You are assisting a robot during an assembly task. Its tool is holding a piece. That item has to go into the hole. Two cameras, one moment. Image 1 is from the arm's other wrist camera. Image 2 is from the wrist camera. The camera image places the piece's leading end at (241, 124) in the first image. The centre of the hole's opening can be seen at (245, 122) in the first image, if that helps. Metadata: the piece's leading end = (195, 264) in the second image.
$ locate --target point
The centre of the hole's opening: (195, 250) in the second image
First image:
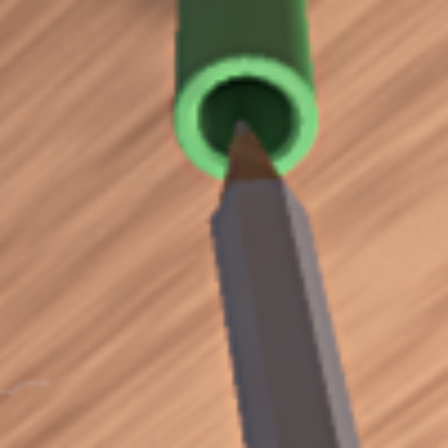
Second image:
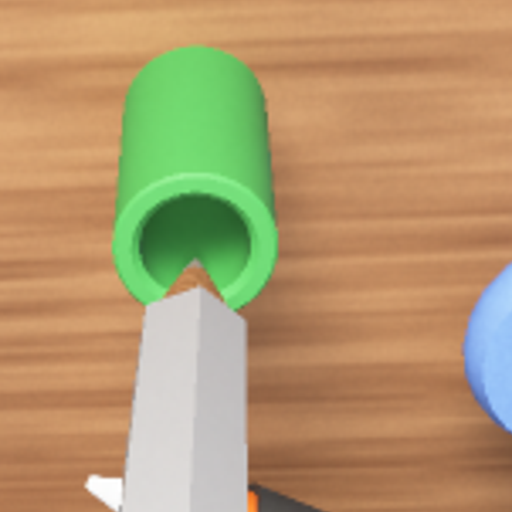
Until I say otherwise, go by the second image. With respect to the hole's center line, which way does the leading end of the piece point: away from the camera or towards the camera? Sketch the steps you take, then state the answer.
If it were straight, the piece would be seen about 28° from end-on
It's seen about 22° from end-on
Its back end leans 28 - 22 = 6° towards the camera, so its leading end points away from the camera
Answer: away
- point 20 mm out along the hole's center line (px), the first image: (248, 211)
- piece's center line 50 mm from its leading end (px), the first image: (294, 405)
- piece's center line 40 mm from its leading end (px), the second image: (184, 446)
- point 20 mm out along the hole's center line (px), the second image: (195, 350)
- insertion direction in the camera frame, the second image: [0.05, -0.60, 0.80]
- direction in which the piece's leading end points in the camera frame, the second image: [0.08, -0.51, 0.86]
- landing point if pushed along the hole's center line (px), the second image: (195, 257)
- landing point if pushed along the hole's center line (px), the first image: (240, 118)
